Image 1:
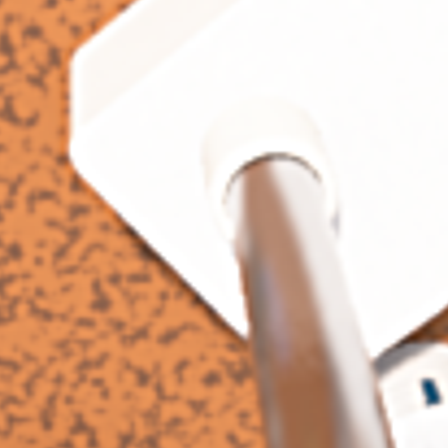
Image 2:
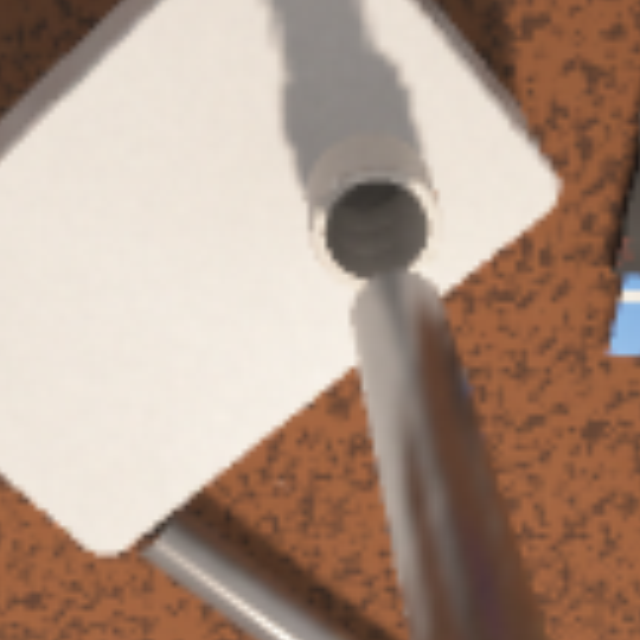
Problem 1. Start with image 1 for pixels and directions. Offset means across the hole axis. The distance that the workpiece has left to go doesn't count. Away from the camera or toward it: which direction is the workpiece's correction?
Away from the camera.
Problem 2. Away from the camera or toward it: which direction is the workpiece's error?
Toward the camera.
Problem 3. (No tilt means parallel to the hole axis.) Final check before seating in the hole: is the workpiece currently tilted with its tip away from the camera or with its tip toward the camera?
It is tilted with its tip 3° away from the camera.
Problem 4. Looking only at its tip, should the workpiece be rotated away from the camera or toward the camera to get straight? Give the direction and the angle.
Toward the camera, 3°
